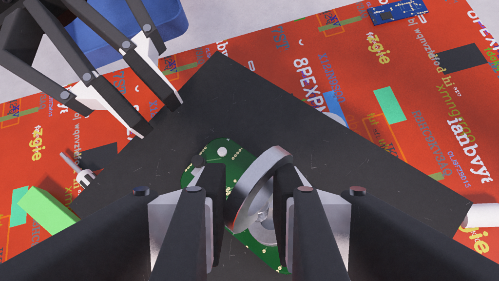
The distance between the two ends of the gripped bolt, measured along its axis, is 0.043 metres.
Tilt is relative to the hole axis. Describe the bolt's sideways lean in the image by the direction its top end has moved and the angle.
Right, 8°
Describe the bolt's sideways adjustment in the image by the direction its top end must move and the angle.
Left, 8°
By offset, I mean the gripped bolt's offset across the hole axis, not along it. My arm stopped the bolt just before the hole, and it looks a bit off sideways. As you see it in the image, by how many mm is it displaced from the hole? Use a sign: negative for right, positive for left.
+5 mm
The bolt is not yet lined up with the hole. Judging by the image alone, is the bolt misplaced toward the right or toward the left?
Toward the left
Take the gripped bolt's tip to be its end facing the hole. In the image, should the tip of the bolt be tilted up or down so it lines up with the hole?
up
